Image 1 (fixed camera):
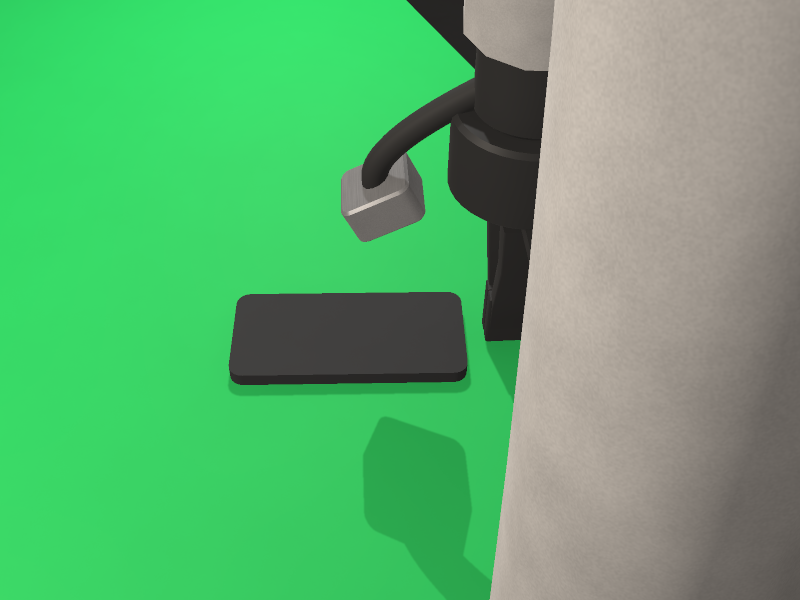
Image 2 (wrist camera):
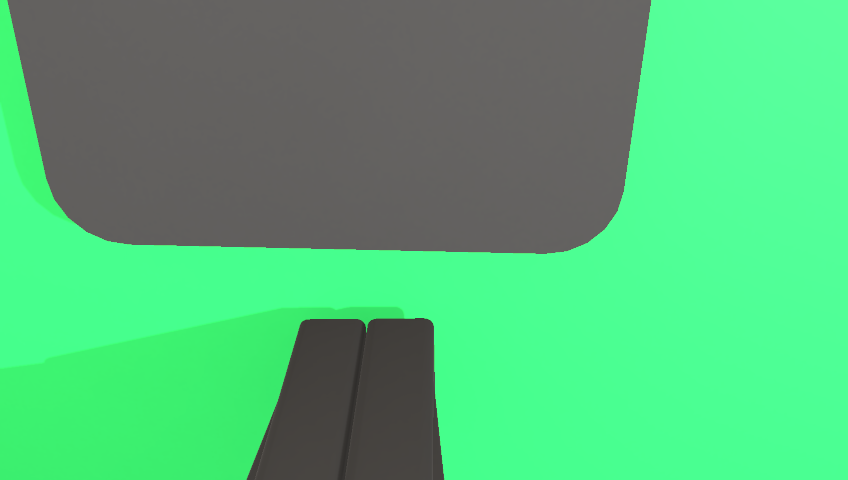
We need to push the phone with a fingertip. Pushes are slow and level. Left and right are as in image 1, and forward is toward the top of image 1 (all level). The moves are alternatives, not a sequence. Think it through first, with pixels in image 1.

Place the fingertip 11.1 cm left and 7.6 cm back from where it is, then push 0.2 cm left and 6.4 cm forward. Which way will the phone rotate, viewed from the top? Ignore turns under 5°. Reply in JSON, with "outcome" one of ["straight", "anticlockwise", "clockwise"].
Center of mass: [349, 336]
Path: [309, 430] to [313, 343]
Looking along the push, its line passes 2.1 cm left of the center of mass.
Pushing on the left turns it clockwise.
Answer: {"outcome": "clockwise"}

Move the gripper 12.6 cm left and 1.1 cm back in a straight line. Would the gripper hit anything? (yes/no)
Path of the gripper's tip: [503, 330] to [292, 342]
Height above the table: 0.4 cm to 0.4 cm
After 1.2 cm, a finger hits the phone at [462, 318].
Answer: yes

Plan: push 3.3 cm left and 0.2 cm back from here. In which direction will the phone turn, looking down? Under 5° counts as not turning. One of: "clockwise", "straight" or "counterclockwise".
Center of mass: [349, 336]
Path: [503, 330] to [447, 332]
The line of the push goes through the center of mass.
That leaves almost no lever to turn it.
Answer: straight
